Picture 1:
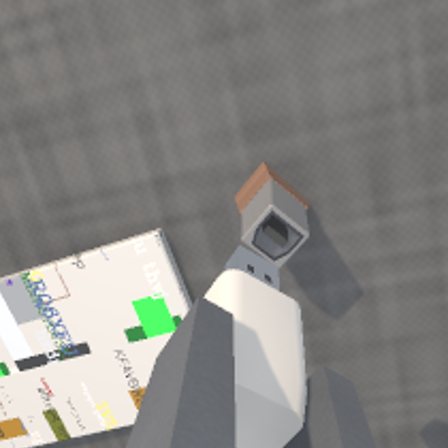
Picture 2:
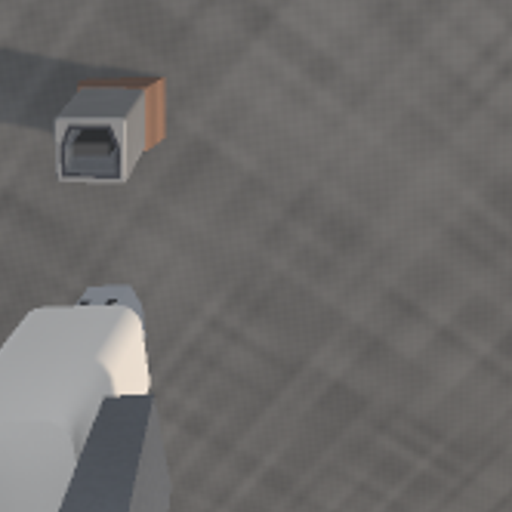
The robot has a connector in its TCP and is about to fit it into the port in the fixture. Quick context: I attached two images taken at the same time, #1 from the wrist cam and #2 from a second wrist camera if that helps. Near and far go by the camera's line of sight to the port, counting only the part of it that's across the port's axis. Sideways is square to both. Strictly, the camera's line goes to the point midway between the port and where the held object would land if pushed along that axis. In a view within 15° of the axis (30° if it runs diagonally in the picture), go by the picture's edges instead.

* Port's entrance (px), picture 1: (275, 238)
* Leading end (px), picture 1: (247, 270)
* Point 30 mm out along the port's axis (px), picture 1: (278, 300)
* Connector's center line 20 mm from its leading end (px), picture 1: (246, 341)
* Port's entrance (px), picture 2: (89, 151)
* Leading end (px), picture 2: (113, 311)
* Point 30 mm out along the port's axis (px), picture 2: (40, 225)
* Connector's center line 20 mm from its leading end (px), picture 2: (67, 384)
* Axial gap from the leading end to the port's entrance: 43 mm
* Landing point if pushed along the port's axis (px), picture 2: (166, 187)
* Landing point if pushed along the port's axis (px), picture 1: (249, 184)

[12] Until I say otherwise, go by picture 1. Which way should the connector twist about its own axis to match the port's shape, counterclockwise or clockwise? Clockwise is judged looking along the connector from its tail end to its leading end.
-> Clockwise

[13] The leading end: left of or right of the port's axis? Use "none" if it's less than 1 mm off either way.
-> Left

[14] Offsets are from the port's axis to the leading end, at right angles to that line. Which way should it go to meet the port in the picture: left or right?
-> Right

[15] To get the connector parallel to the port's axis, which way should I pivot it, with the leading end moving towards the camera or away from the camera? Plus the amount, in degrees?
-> Away, 6°

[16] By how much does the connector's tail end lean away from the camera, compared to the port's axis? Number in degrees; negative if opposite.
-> 6

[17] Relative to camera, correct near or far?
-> Far

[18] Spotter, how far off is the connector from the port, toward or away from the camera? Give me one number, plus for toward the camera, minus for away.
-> +13 mm

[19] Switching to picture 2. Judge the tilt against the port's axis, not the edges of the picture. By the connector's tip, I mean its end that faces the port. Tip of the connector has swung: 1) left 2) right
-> 2

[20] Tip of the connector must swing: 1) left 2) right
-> 1
